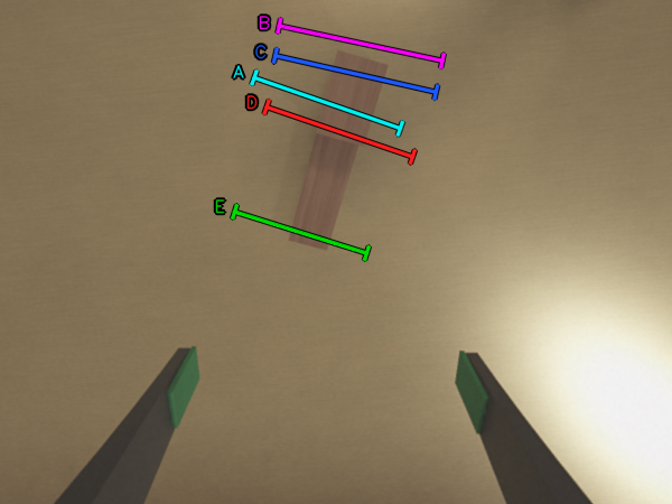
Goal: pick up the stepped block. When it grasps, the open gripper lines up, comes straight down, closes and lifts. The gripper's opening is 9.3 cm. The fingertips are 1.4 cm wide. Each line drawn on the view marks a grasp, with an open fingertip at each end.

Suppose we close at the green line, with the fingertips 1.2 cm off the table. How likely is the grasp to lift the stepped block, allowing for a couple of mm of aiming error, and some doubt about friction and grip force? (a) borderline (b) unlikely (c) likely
b
